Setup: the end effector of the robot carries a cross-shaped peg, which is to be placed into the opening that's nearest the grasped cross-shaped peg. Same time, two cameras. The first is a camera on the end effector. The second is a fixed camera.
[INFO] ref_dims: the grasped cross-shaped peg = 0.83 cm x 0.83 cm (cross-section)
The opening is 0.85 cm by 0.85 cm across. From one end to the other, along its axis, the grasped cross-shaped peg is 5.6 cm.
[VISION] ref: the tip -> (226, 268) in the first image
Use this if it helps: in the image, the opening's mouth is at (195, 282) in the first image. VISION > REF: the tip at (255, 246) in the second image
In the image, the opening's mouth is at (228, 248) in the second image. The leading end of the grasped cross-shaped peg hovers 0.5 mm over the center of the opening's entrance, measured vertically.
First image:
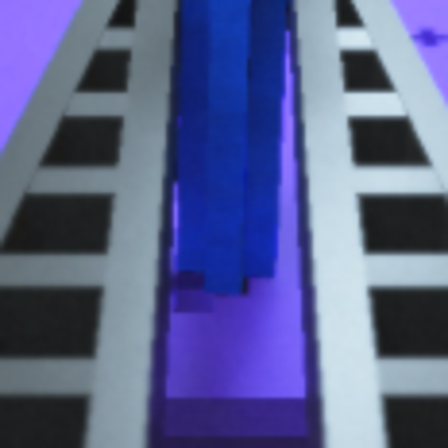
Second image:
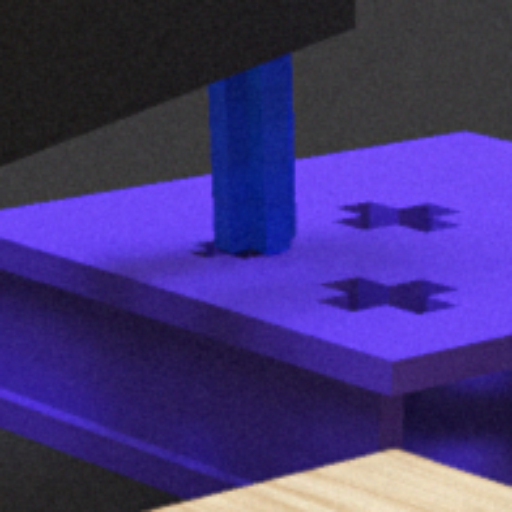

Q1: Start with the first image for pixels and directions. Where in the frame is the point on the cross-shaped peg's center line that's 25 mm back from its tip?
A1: (235, 9)

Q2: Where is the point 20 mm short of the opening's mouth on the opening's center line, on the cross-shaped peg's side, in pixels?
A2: (193, 65)

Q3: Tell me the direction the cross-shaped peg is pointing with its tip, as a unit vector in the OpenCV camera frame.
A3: [-0.03, 0.91, 0.41]

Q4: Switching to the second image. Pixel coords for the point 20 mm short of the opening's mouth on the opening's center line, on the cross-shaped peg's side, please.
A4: (232, 57)

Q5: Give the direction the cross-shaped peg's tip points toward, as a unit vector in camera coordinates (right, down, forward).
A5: [0.05, 0.93, 0.37]

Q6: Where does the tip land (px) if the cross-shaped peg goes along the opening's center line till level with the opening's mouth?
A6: (255, 251)

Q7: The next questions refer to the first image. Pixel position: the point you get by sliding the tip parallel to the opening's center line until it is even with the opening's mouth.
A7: (226, 274)

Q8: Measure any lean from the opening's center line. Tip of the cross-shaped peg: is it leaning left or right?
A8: Left.

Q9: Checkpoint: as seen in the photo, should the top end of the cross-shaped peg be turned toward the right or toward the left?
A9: left

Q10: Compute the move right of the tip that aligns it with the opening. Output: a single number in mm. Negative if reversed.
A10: -2.7

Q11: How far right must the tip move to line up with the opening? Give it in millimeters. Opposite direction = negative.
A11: -2.7

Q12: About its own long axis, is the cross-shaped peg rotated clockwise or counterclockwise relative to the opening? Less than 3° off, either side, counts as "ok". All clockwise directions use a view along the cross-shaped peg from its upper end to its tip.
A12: clockwise

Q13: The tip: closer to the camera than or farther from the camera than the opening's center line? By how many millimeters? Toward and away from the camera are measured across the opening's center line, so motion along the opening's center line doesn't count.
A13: farther, 1.3 mm

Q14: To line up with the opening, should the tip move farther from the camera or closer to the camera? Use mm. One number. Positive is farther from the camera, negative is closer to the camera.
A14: -1.3

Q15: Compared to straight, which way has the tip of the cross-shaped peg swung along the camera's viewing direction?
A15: Away from the camera

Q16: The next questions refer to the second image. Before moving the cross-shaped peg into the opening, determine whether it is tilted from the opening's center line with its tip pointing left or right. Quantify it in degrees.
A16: right, 3°

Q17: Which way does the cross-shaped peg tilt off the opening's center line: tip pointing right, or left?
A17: right

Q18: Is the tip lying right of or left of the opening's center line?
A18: right
